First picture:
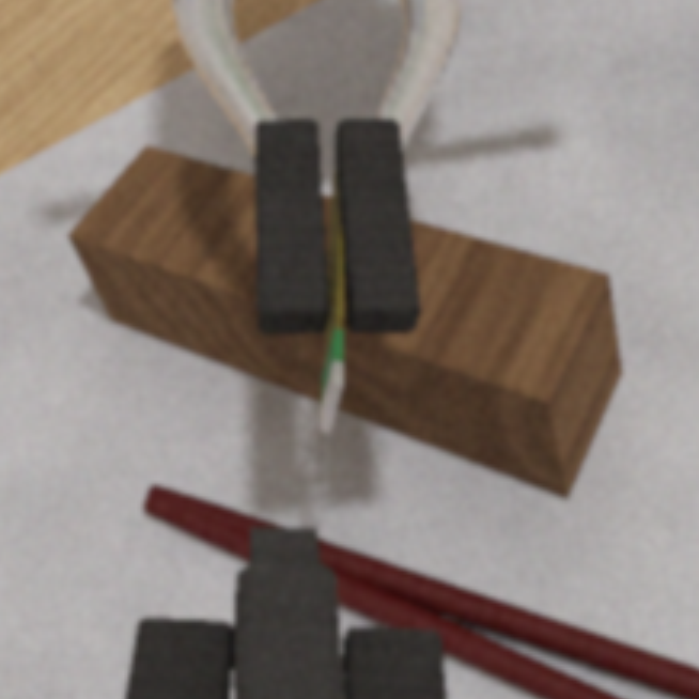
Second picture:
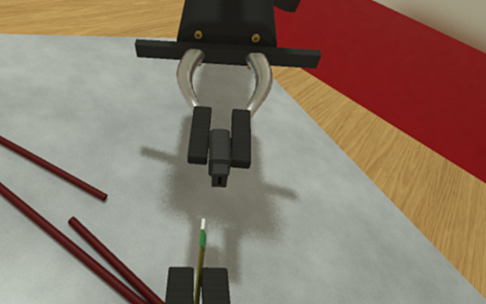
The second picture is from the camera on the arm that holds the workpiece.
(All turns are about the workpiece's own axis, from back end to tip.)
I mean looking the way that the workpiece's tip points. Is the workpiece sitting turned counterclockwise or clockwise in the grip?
Counterclockwise

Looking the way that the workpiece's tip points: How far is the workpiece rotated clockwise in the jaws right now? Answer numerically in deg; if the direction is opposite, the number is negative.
-10
